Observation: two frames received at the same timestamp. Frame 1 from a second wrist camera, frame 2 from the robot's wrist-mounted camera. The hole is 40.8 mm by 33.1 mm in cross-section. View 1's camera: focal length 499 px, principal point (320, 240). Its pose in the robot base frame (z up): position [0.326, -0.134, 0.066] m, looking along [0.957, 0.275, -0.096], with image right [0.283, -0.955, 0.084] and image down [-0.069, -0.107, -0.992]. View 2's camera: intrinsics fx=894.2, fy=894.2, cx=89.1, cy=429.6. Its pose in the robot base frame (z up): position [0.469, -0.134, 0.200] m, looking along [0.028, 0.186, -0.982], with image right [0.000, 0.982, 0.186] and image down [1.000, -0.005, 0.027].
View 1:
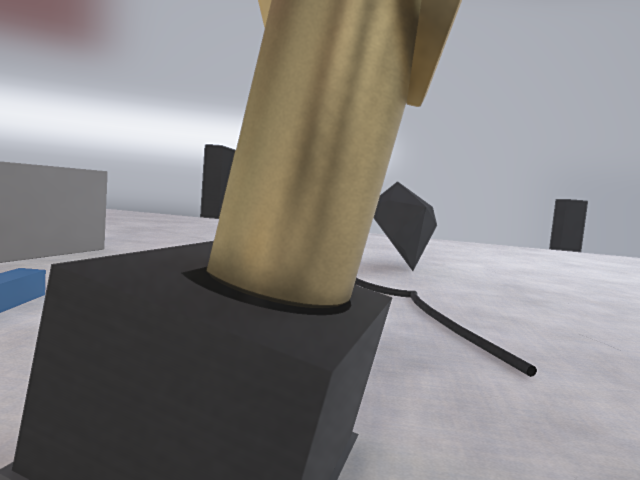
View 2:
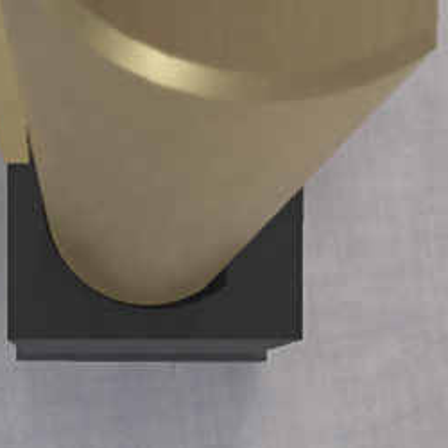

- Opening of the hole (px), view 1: (265, 280)
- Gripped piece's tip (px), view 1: (274, 280)
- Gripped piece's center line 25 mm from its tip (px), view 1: (302, 176)
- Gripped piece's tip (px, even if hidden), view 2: (147, 204)
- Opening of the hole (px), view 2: (155, 194)
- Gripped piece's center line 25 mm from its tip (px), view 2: (158, 167)
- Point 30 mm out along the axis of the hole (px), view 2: (171, 146)
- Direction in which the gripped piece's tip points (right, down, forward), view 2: [0.00, -0.03, 1.00]
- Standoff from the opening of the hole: 0.2 mm
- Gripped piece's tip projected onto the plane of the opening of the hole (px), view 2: (147, 205)
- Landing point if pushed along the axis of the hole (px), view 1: (274, 281)
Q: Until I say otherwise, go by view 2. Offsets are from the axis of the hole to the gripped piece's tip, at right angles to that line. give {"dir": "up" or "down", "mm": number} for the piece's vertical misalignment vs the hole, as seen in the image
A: {"dir": "down", "mm": 1.8}
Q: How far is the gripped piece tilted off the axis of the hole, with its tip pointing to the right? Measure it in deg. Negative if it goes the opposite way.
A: 0.0
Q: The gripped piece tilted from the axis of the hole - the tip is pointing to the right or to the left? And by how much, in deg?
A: 0.0 deg
